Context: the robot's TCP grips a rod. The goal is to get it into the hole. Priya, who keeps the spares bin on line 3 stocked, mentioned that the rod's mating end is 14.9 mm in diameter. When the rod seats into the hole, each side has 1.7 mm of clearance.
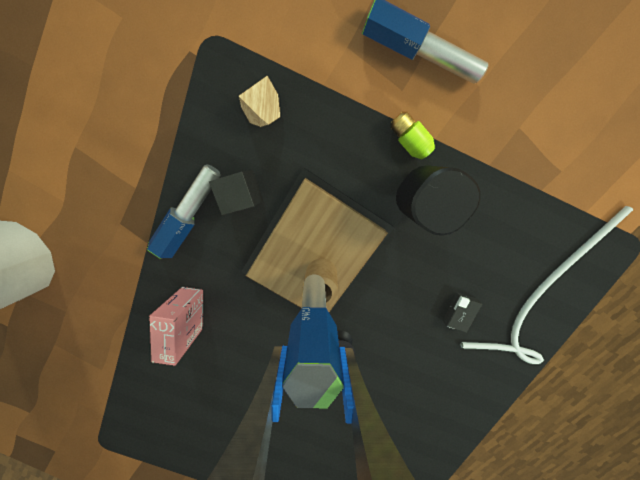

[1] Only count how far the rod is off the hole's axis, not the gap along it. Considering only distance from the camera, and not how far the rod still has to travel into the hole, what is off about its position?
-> It is too close to the camera

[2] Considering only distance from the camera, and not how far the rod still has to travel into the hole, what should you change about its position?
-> Move it farther from the camera

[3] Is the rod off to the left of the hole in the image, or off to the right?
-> It's off to the left.

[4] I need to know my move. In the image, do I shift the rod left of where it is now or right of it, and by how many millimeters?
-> Right of it, 4.9 mm

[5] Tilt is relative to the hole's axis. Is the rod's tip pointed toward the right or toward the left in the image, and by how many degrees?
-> Toward the left, 3°

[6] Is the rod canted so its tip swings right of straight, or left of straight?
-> Left
